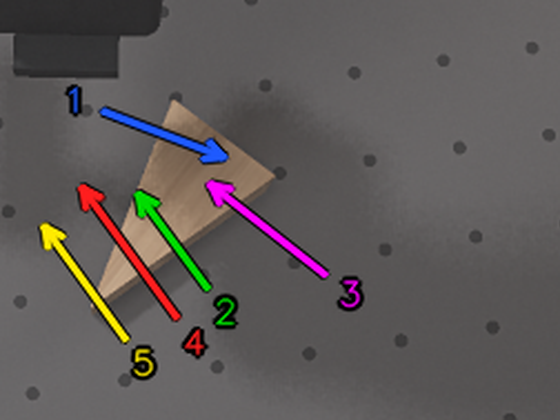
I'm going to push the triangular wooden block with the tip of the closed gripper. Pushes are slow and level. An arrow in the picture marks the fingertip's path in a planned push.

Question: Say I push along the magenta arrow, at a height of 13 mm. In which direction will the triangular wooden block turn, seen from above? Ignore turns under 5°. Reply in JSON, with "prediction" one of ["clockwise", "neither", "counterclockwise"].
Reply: {"prediction": "counterclockwise"}

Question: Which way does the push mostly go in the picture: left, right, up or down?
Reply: left

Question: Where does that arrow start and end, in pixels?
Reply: From [324, 274] to [210, 184]
